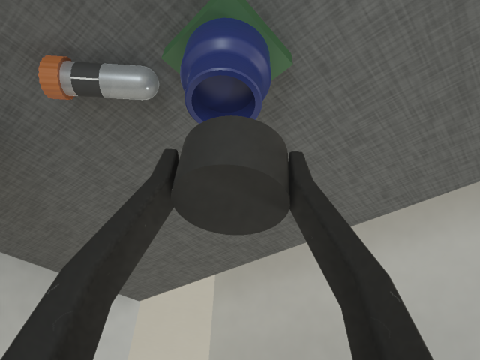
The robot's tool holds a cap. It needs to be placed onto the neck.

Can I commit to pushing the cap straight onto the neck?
Not yet. Tilt the cap's back end 2 degrees to the right, pivoting on its leading end. Shift the cap 8.8 mm to the left and 1.3 mm further from the camera. Then guide it straight on.

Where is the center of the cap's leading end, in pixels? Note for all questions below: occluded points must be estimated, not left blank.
(235, 156)

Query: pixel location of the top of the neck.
(223, 103)

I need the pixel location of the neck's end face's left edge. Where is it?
(186, 100)

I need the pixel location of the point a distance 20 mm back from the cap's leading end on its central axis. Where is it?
(232, 186)

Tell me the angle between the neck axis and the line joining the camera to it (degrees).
37

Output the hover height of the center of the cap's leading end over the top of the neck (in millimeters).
46.9

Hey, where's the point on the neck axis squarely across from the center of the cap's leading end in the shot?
(218, 157)

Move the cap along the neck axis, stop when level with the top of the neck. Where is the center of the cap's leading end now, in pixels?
(237, 103)

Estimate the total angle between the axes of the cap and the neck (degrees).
2
